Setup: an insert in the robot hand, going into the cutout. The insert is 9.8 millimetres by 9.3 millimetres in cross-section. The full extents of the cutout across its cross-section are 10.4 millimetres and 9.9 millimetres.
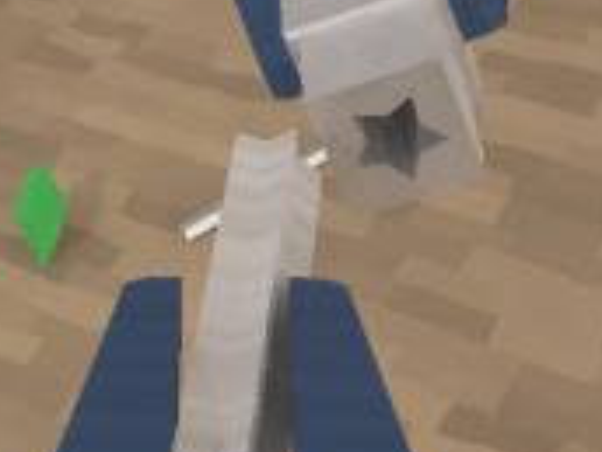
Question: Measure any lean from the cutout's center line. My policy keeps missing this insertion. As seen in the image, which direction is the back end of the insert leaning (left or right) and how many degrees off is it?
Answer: Left, 7 degrees

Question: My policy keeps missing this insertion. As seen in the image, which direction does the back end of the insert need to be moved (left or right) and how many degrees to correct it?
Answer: Right, 7 degrees

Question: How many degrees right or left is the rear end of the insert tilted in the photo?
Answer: 7° left.

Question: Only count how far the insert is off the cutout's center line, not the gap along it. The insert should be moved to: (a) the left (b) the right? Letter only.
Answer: b

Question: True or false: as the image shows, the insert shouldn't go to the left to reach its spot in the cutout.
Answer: True

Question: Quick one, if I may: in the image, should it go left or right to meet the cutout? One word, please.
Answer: right

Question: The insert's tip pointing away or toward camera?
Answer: toward

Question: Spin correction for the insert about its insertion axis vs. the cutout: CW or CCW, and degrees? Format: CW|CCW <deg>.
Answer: CCW 12
